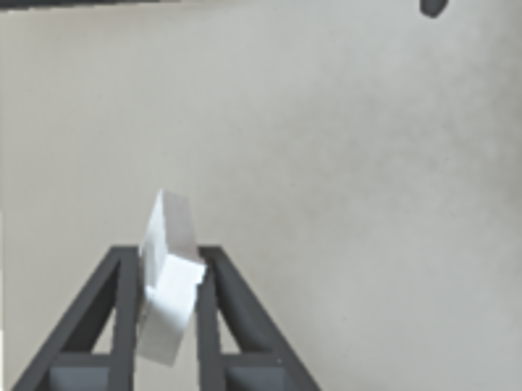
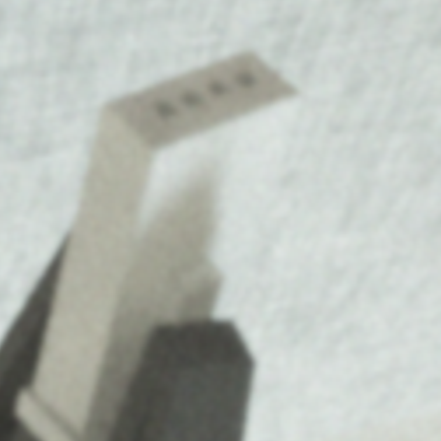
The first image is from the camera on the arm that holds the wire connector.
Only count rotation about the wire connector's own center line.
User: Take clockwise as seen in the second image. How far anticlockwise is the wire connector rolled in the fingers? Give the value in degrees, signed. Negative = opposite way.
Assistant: 19
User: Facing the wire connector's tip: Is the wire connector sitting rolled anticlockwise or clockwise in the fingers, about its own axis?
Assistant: Anticlockwise
